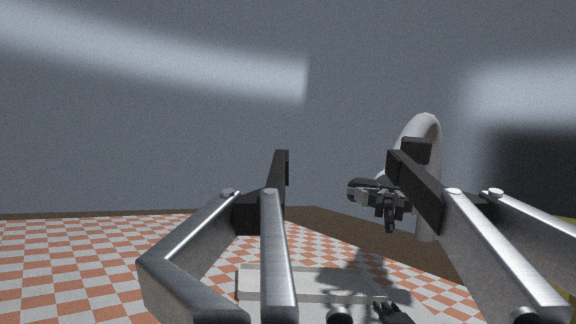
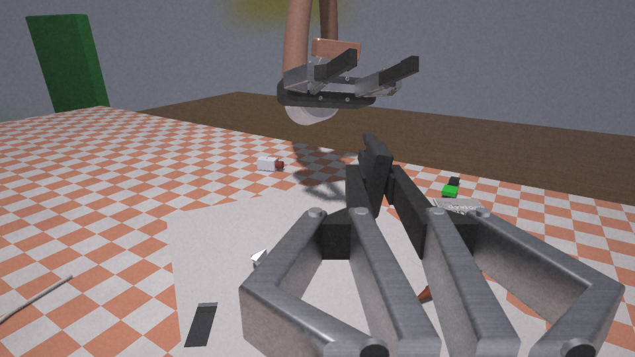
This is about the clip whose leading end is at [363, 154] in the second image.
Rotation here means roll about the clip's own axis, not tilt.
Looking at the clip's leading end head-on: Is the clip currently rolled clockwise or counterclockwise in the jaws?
Counterclockwise
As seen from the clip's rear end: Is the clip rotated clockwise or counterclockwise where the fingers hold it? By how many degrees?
10 deg clockwise
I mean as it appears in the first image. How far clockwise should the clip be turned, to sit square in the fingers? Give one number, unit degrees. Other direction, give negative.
10
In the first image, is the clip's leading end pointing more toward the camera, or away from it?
Toward
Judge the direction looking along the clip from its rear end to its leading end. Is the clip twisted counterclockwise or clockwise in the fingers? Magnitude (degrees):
10 deg clockwise
